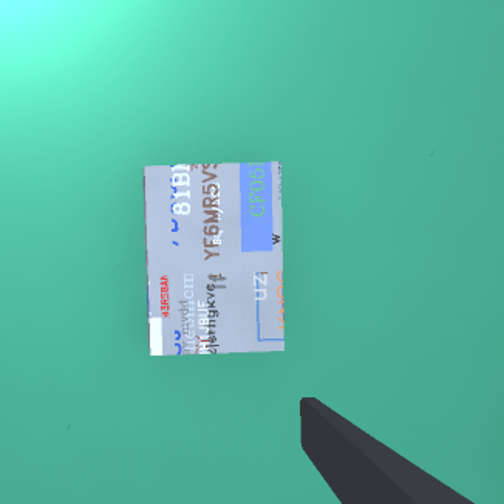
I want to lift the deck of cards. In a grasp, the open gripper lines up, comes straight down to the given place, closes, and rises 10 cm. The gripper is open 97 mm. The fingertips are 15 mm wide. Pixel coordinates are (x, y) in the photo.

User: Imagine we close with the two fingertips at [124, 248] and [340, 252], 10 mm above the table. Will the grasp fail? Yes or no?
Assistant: No
